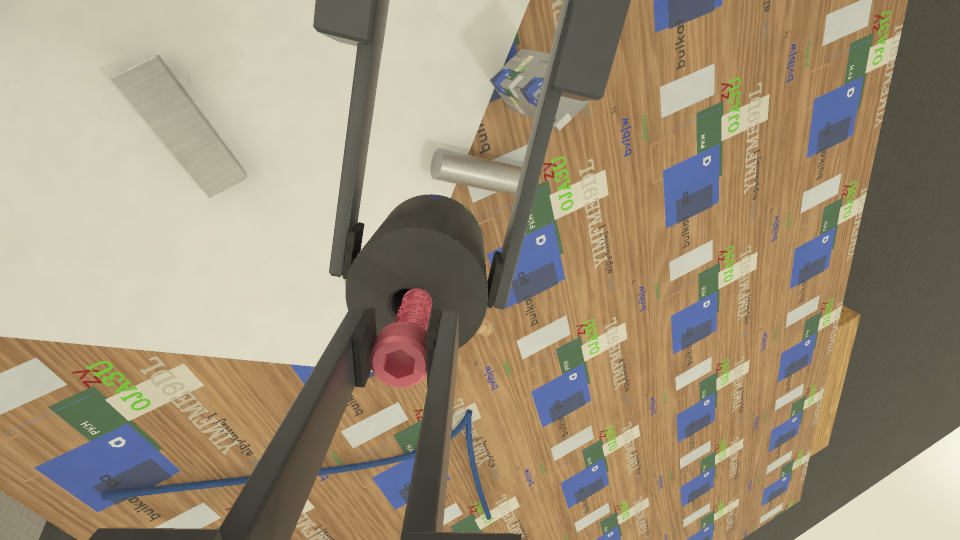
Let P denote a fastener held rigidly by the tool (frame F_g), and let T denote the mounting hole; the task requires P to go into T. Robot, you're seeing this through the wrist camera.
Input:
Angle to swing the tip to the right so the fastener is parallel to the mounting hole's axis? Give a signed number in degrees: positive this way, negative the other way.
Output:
0
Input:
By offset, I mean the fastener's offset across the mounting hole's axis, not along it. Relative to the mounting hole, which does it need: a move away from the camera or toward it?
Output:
away
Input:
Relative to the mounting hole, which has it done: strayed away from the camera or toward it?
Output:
toward
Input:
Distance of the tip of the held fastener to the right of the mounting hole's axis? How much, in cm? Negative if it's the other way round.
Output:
0.32
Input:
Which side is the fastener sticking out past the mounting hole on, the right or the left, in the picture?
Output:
right
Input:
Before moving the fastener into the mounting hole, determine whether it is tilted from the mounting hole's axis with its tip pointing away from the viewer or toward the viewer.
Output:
Toward
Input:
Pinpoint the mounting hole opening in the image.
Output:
[406, 305]
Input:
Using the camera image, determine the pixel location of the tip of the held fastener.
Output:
[417, 301]
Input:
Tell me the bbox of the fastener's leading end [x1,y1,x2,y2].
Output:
[403, 288, 432, 314]
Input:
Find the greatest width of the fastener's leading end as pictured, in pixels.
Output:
29 px
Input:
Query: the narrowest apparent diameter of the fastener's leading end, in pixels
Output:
26 px
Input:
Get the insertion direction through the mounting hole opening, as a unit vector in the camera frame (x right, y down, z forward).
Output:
[-0.02, -0.32, 0.95]
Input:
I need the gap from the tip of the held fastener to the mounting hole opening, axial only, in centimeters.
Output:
0.04 cm
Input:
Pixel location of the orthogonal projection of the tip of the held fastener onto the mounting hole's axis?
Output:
[406, 305]
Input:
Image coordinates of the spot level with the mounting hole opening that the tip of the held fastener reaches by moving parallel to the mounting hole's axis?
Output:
[417, 300]
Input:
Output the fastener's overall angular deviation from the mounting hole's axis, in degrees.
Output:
3 degrees
